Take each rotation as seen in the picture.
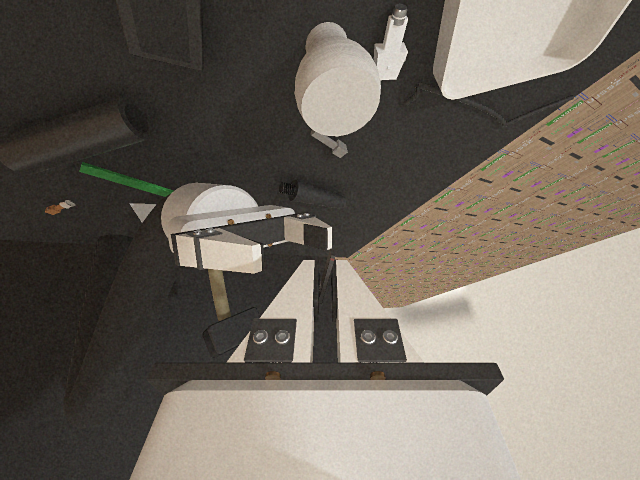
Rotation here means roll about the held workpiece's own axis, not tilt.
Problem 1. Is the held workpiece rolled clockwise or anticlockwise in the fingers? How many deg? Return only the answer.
clockwise, 16°
